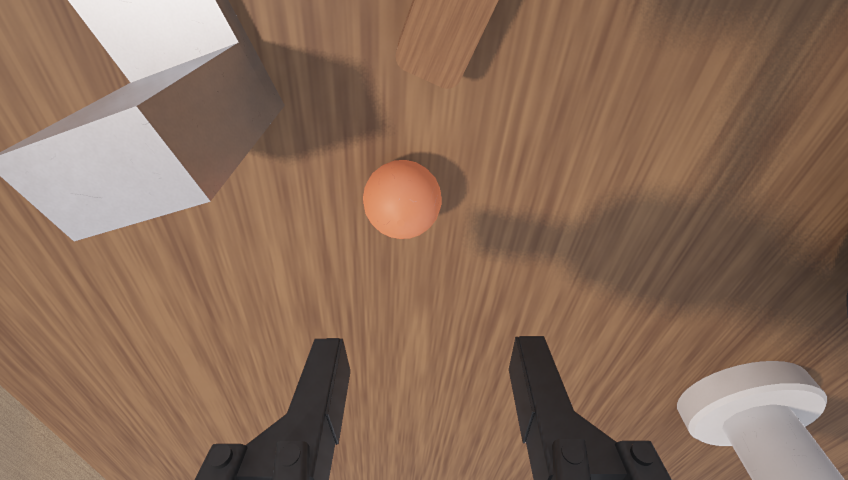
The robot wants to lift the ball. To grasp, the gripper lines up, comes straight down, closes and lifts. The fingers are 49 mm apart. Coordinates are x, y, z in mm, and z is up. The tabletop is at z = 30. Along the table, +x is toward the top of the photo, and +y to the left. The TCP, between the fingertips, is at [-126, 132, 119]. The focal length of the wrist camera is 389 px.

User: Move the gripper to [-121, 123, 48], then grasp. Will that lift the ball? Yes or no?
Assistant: No

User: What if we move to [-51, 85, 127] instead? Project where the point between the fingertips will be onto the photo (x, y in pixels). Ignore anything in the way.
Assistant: [723, 121]

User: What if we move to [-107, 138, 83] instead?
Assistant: [410, 229]

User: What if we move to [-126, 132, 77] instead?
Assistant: [428, 259]

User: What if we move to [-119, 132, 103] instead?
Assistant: [428, 296]
